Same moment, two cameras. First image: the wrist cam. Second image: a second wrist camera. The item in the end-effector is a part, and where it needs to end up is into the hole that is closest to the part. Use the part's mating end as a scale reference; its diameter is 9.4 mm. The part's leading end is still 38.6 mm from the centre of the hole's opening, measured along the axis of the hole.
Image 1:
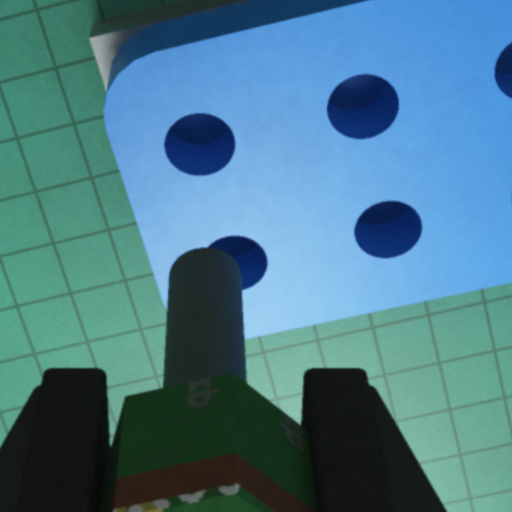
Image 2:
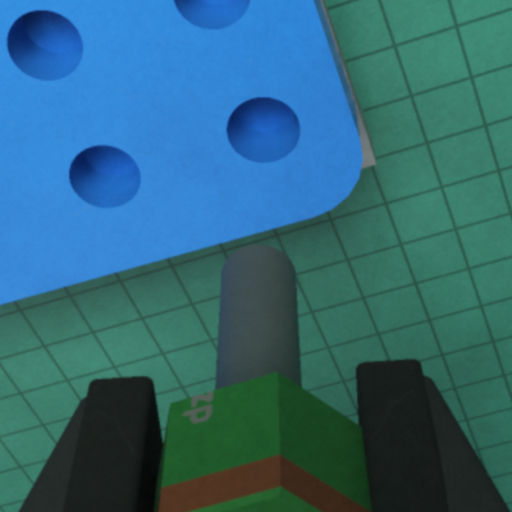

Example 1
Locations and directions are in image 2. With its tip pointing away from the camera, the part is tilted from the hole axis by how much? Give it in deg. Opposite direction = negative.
0
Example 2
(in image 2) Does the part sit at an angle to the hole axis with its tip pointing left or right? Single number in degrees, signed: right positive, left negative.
-1
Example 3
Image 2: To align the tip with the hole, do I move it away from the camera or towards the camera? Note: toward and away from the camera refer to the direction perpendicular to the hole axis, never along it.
towards
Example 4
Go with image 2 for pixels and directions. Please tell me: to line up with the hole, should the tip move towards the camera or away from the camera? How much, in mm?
towards, 1.0 mm
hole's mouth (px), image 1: (199,144)
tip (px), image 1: (205,278)
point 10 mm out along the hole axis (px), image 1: (200,175)
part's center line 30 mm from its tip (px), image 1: (205,444)
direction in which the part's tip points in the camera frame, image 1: [0.00, -0.45, 0.90]
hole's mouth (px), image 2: (263,130)
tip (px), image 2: (258,276)
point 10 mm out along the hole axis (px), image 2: (262,160)
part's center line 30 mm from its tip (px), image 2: (258,447)
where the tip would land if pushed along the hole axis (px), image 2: (263,136)
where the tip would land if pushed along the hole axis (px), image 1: (200,139)
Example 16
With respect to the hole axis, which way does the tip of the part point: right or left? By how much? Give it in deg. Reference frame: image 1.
right, 1 deg
